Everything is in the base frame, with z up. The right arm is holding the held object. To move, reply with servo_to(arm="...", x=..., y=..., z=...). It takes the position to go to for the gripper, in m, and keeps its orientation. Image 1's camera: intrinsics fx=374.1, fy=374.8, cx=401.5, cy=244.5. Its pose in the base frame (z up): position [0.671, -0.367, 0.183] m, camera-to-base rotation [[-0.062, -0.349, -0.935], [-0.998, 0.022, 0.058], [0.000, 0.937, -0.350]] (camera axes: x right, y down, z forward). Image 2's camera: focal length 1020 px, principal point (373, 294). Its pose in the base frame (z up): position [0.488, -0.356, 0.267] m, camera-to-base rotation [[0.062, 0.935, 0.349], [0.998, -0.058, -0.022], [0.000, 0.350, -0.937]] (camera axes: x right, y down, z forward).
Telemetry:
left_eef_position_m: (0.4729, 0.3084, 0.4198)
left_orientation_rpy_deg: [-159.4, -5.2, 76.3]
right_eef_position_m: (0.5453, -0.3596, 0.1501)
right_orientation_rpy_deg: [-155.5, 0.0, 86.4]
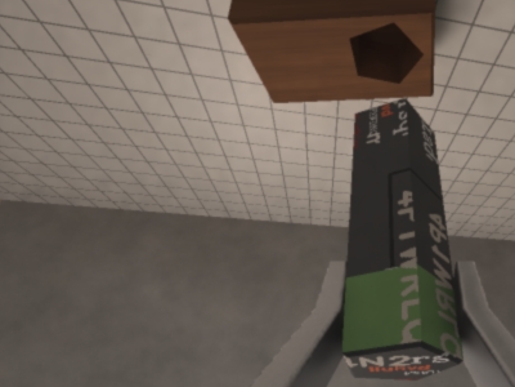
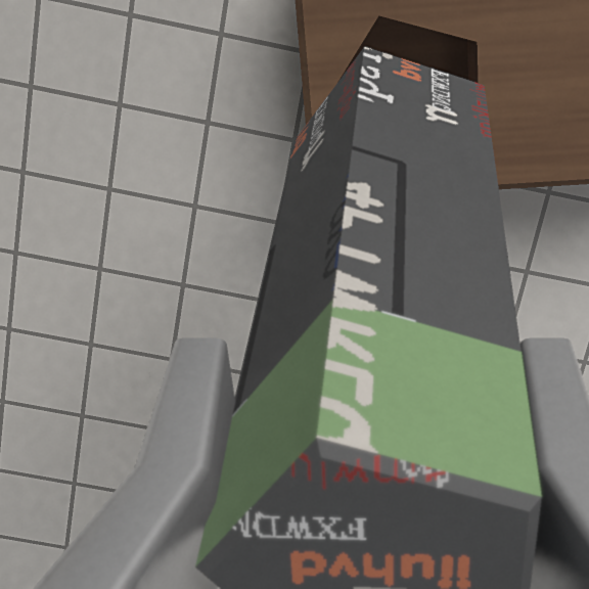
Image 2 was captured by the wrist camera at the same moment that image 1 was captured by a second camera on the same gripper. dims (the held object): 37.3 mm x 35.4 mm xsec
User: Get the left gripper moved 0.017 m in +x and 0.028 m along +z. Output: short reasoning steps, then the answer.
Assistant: Now at (0.4729, 0.3084, 0.4198)
Move by (0.0170, 0.0000, 0.0280)
x: 0.4729 + 0.0170 = 0.4899
y: 0.3084 + 0.0000 = 0.3084
z: 0.4198 + 0.0280 = 0.4478
=> servo_to(arm="left", x=0.4899, y=0.3084, z=0.4478)
